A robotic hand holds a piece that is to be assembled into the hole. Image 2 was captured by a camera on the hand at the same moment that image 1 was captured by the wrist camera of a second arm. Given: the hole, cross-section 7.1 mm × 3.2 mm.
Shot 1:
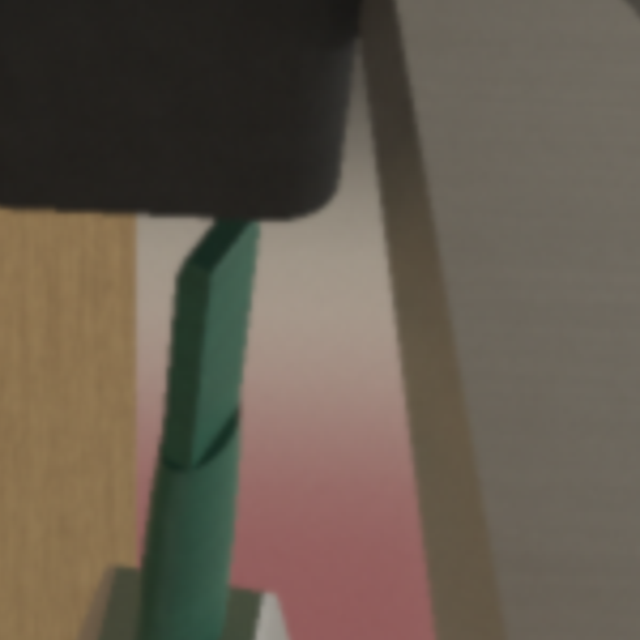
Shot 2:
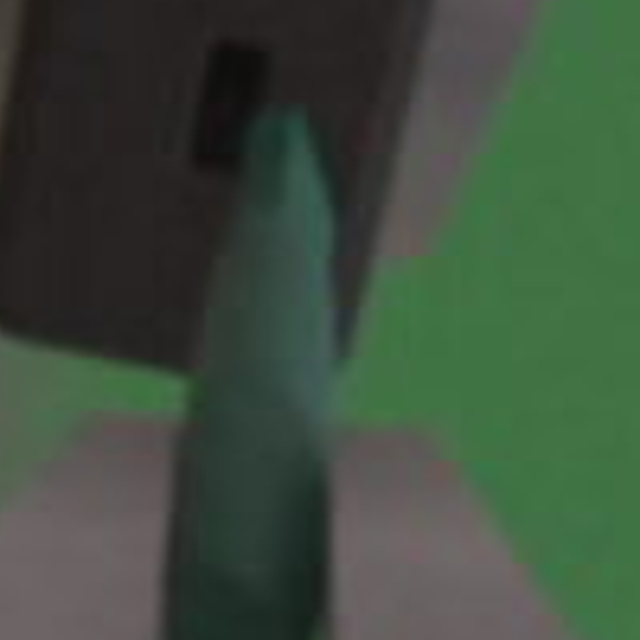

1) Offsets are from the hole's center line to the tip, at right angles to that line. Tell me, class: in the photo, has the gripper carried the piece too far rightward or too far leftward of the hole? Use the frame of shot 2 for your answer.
It has carried it too far rightward.

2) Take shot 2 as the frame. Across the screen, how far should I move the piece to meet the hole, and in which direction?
3.5 mm to the left

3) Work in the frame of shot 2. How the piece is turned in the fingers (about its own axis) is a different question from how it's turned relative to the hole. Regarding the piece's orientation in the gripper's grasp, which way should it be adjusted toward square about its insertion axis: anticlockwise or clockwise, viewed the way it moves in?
Clockwise

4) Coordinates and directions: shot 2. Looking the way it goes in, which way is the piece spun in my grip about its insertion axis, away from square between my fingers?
Counterclockwise

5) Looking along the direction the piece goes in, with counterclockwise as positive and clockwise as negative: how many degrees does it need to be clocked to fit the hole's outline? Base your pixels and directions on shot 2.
-29°

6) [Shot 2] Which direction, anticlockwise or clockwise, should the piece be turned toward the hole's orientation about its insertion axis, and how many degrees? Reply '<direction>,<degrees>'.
clockwise,29
